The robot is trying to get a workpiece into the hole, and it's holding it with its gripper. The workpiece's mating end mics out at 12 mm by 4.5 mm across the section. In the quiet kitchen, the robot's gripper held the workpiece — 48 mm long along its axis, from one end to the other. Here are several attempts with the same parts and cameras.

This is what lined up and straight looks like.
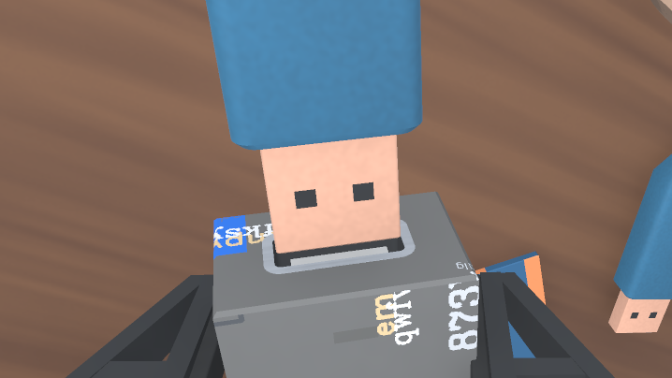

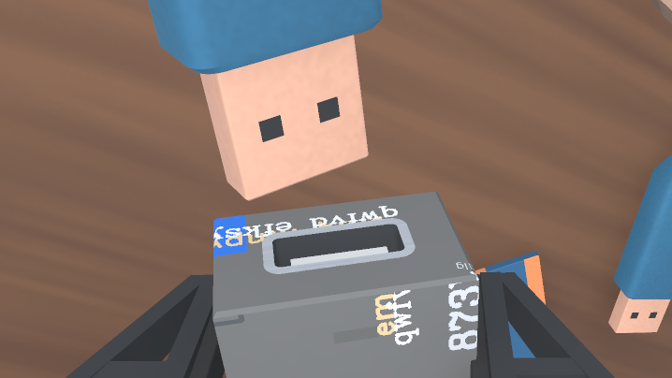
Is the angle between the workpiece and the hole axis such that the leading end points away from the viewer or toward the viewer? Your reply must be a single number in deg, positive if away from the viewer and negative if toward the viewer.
0
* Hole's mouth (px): [338, 244]
